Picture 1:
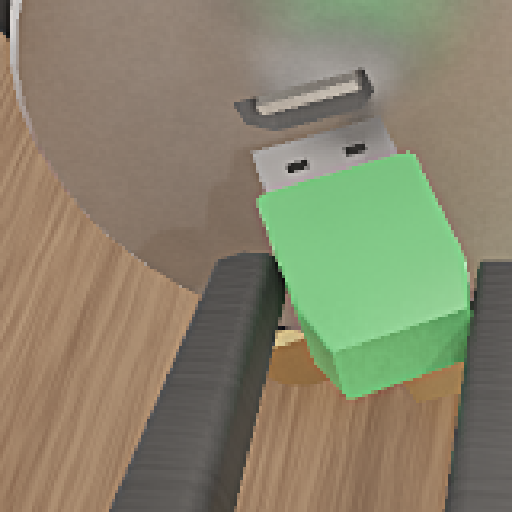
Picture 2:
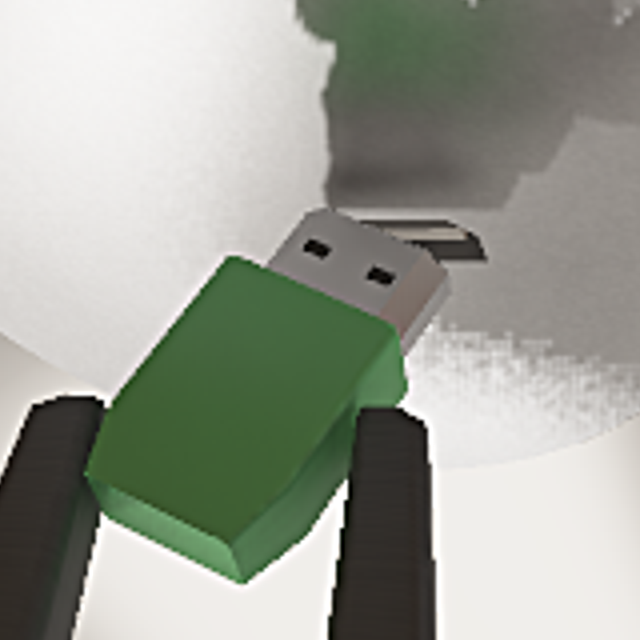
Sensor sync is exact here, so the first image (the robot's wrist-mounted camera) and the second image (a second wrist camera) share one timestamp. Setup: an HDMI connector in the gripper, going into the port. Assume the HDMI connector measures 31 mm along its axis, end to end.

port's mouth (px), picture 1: x=308, y=103
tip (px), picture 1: x=320, y=148
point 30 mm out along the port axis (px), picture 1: x=301, y=324
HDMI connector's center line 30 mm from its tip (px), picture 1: x=403, y=344
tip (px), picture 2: x=379, y=243
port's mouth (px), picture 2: x=401, y=241
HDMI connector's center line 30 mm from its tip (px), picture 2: x=174, y=517
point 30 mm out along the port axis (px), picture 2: x=302, y=526
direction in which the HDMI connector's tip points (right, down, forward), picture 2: [0.47, -0.77, 0.43]
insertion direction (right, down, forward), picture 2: [0.19, -0.83, 0.52]
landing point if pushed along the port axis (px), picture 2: x=390, y=213
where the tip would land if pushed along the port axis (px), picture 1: x=320, y=125
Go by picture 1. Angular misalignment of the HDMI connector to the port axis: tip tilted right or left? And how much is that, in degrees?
left, 16°
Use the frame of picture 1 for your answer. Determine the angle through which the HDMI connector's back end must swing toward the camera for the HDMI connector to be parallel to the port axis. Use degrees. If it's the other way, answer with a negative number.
-7
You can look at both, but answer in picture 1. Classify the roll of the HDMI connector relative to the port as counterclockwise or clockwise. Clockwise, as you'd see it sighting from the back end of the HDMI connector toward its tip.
clockwise
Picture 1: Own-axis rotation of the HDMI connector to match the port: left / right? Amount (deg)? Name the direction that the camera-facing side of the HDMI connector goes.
left, 13°
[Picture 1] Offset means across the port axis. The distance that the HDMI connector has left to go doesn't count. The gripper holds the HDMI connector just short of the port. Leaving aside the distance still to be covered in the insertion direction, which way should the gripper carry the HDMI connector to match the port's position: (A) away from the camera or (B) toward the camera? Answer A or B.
B
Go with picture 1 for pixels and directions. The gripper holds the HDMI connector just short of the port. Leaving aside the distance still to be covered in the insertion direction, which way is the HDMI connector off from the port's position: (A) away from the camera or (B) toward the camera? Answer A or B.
A
